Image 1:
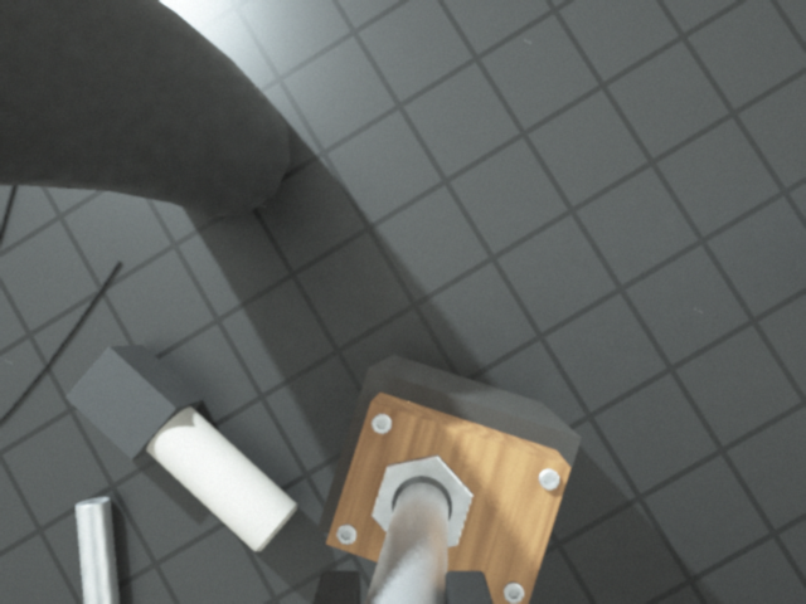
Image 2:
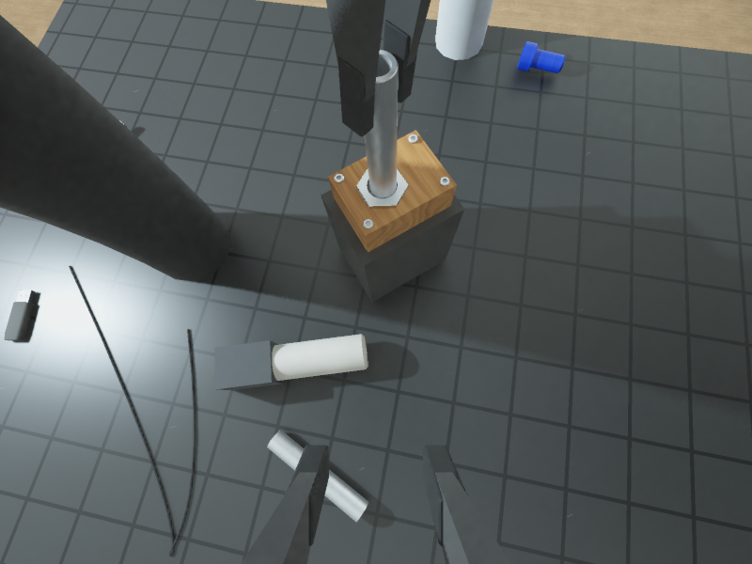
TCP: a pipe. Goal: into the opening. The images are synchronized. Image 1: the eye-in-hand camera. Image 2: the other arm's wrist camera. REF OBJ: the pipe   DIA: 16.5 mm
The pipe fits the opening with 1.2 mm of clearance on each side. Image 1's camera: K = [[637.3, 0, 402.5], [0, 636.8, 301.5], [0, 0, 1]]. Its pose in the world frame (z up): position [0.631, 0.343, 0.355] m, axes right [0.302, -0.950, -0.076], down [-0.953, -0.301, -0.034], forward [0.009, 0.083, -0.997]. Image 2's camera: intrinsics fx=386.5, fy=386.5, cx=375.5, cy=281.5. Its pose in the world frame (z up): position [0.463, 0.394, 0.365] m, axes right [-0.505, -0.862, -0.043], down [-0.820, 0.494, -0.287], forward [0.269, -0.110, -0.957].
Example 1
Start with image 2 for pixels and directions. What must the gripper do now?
It's lined up and straight, so slide it straight in.
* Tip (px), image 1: [421, 509]
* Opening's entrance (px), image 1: [421, 506]
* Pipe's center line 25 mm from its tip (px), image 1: [417, 536]
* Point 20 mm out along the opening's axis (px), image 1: [418, 526]
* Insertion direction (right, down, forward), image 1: [0.08, 0.03, 1.00]
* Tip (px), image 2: [383, 185]
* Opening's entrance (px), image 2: [382, 185]
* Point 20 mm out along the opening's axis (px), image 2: [381, 166]
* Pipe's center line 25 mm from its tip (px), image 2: [382, 161]
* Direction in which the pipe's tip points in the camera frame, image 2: [0.04, 0.29, 0.96]
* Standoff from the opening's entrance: 0 mm
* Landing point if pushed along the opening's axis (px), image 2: [383, 185]
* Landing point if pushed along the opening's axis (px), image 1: [421, 509]
